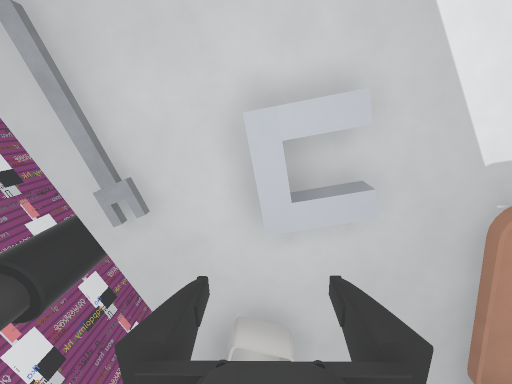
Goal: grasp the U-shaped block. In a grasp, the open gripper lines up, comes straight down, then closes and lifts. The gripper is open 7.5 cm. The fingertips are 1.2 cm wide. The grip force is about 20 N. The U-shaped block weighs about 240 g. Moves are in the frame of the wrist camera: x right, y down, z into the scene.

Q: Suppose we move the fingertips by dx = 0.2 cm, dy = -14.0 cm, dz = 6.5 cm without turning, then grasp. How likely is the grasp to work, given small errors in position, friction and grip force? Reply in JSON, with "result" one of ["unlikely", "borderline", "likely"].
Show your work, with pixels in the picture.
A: Open fingertips: [225, 101] and [309, 98]
Their height above the table: 2.2 cm
Way in: a finger hits the U-shaped block at [319, 105].
Answer: {"result": "unlikely"}

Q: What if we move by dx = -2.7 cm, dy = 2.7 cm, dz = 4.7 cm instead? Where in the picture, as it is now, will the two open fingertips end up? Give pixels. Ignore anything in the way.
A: [187, 297] and [278, 296]

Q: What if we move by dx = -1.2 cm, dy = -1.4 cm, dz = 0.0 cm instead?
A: [190, 263] and [309, 262]

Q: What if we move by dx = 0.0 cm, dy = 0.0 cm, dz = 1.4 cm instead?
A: [212, 278] and [323, 277]

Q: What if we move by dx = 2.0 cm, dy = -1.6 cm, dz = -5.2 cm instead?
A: [234, 293] and [415, 292]
